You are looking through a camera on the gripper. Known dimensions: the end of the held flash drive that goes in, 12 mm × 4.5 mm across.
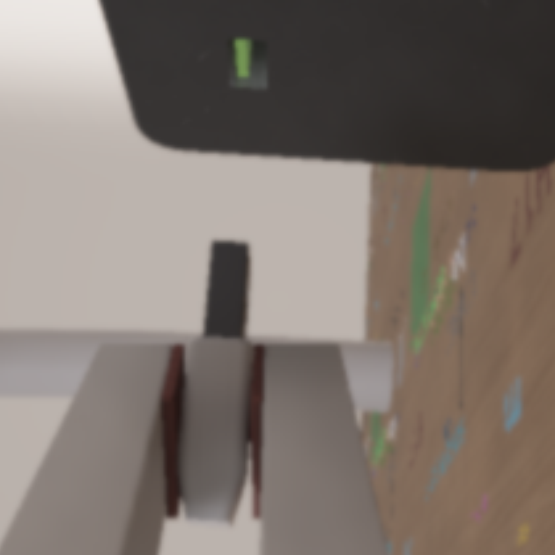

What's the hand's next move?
It's lined up and straight, so push it straight in.
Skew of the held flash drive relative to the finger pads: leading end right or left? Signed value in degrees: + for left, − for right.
-4.0
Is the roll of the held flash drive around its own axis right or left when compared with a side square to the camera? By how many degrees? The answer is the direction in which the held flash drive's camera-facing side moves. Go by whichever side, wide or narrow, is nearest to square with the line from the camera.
left, 4.0°
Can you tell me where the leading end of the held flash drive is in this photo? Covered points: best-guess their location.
(232, 256)
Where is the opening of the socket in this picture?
(248, 64)
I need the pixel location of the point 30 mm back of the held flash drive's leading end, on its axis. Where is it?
(211, 504)
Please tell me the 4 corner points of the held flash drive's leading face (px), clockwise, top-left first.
(211, 238), (249, 241), (252, 272), (217, 270)
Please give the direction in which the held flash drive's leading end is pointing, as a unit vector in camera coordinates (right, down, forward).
[0.07, -0.96, 0.28]
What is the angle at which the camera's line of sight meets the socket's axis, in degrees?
61.0°
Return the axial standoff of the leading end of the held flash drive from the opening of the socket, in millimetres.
26.3 mm
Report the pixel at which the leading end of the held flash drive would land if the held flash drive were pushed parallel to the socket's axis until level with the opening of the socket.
(249, 64)
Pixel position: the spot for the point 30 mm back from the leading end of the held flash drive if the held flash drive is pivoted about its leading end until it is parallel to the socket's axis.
(211, 504)
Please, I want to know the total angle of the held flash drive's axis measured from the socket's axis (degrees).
0.0°
